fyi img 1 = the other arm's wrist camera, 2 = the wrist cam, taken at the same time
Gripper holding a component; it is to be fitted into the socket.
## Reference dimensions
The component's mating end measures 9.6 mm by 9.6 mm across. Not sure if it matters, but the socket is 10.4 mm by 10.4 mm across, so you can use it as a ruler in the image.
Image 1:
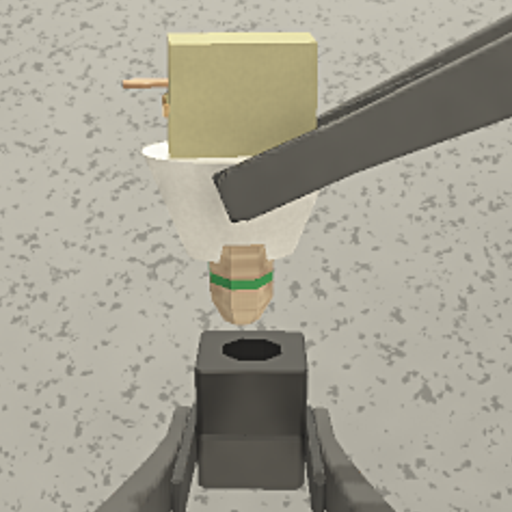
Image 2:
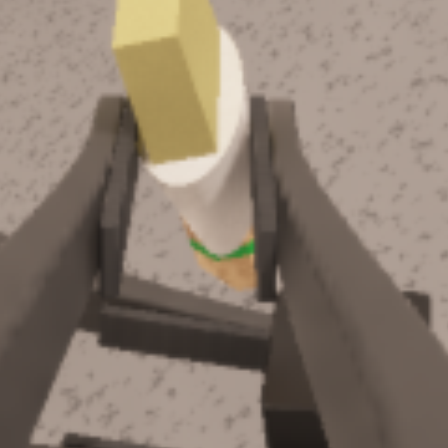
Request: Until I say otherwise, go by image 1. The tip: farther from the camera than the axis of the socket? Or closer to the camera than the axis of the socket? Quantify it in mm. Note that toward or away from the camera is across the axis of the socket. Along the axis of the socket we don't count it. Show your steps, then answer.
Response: Image 1: tip at (240, 316), socket at (251, 349)
Image 2: tip at (248, 271), socket at (348, 346)
Let g be the gap along the axis, d the offset away from image 1's camera, and s the offset to the right in image 1
s ≈ -1.9 mm
In image 1 it looks 5.3 mm out along the axis: 0.92 g + 0.38 d = 5.3
In image 2 it looks -11.1 mm across the axis (right is positive): 0.99 d - 0.11 s = -11.1
Solving: g = 10.5 mm, d = -11.4 mm
=> 11.4 mm closer
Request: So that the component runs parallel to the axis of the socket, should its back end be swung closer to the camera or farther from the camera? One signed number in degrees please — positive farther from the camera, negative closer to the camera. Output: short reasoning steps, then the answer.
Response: If it were straight, the component would be seen about 70° from end-on
It's seen about 61° from end-on
Its back end leans 70 - 61 = 9° closer to the camera, so its tip points farther from the camera
=> +9
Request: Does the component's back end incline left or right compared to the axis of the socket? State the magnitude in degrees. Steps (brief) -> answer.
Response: Tip at (240, 316)
30 mm back along its center line: (241, 126)
If it were straight, that would be at (240, 119)
The difference has a component of 0.8 px right
At about 7.05 px/mm, that's 0.8 / 7.05 = 0.1 mm
Its back end leans asin(0.1 / 30) = 0° that way
=> 0 degrees
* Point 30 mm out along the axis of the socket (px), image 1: (252, 177)
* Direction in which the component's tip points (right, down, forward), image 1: [-0.02, 0.81, 0.58]
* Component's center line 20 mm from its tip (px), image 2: (204, 145)
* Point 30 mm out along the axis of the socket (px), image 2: (336, 159)
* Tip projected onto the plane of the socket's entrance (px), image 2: (255, 331)
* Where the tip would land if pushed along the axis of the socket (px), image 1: (240, 375)
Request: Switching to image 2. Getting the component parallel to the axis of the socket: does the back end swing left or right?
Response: Right
